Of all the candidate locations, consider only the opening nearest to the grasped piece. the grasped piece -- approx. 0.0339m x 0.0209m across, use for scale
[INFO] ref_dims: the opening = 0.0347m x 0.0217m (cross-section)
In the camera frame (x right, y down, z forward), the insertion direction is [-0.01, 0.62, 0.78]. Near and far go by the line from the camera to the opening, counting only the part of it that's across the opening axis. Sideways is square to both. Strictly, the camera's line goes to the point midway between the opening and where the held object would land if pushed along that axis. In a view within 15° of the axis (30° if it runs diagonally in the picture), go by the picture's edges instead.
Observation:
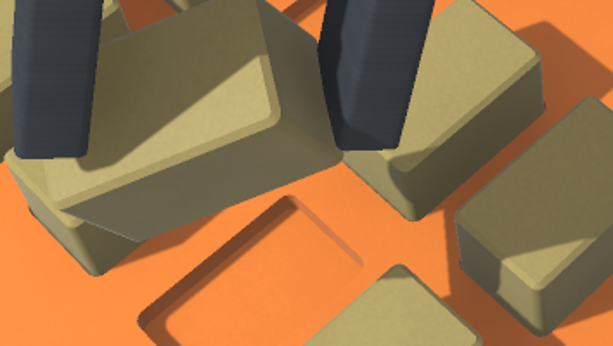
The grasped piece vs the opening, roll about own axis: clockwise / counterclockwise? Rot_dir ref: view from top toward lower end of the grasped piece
Clockwise
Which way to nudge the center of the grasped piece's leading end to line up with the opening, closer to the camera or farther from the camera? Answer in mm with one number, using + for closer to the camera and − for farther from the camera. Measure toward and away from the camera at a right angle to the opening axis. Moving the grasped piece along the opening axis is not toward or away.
-6.3
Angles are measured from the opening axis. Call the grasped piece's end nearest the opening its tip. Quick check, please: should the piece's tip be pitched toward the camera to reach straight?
Yes
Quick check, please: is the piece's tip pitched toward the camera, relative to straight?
No
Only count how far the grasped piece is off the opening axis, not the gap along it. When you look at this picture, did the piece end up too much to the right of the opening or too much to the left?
right
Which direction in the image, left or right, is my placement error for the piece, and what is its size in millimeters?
Right, 4.4 mm
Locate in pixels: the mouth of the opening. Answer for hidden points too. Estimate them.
[251, 291]
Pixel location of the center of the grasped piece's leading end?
[227, 139]
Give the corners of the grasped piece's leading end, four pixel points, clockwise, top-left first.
[118, 119], [313, 41], [341, 159], [139, 238]
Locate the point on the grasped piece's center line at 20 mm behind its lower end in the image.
[158, 100]
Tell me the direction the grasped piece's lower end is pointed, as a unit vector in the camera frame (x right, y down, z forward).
[0.25, 0.37, 0.90]
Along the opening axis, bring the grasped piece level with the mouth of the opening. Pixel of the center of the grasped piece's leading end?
[287, 312]
